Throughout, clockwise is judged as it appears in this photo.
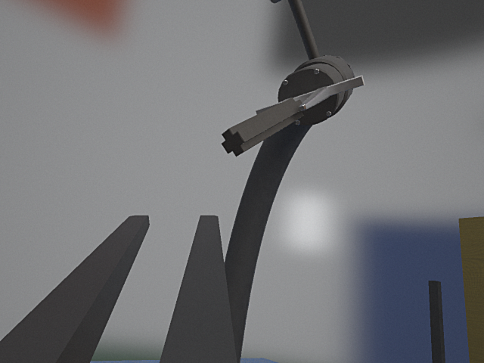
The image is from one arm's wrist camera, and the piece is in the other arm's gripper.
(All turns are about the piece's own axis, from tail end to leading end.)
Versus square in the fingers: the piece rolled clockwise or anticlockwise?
anticlockwise
